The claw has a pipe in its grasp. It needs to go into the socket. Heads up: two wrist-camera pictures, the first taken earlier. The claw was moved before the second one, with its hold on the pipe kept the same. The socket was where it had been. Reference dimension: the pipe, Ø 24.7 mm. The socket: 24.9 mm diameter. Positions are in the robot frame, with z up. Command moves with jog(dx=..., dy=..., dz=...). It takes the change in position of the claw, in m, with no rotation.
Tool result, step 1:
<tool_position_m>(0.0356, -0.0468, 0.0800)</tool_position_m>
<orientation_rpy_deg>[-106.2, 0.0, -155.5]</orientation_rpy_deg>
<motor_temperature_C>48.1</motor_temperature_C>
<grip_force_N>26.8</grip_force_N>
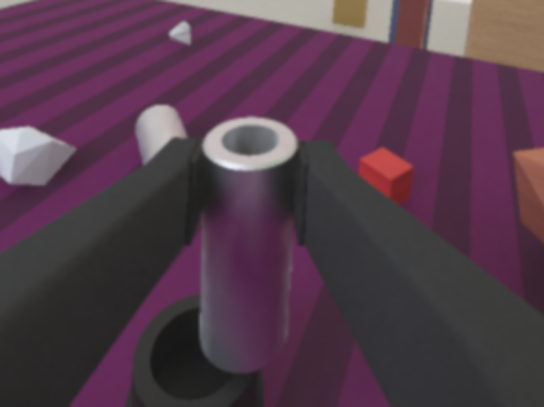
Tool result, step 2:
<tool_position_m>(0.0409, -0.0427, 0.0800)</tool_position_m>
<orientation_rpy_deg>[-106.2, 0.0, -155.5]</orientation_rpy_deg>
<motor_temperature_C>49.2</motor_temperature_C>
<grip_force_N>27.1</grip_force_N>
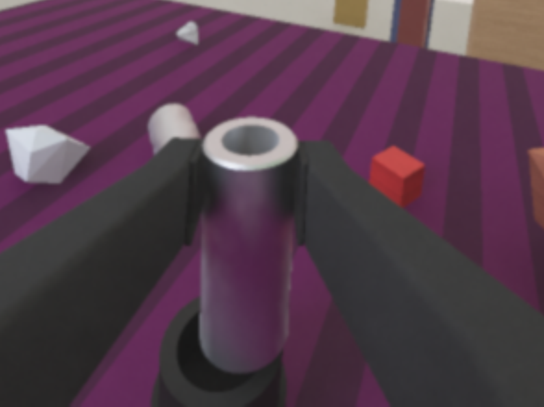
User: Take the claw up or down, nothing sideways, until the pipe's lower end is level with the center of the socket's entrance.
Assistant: jog(dx=0.0000, dy=0.0000, dz=-0.0024)
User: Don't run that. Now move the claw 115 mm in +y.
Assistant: jog(dx=0.0000, dy=0.1150, dz=0.0000)
